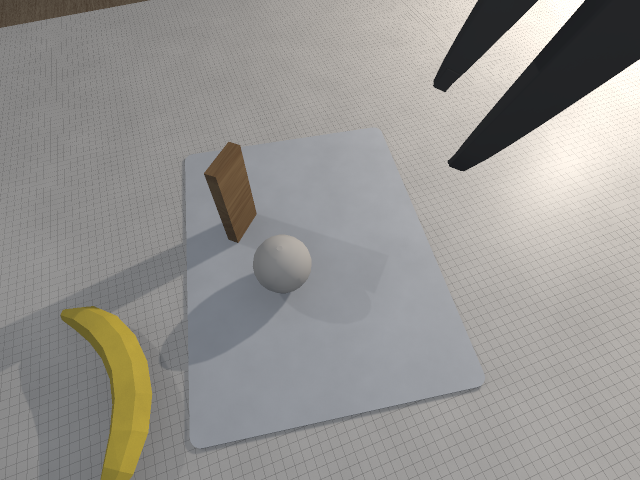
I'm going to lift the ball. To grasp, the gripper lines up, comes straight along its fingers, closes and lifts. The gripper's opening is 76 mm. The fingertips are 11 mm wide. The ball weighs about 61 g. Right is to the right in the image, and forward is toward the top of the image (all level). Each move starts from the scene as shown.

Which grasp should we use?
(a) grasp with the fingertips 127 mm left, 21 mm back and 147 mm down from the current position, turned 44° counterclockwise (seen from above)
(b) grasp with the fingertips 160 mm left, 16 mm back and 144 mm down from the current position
(a)

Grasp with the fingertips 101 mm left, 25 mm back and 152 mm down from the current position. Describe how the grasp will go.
A finger catches its edge, and pushes it aside.

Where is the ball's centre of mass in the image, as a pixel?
(282, 263)
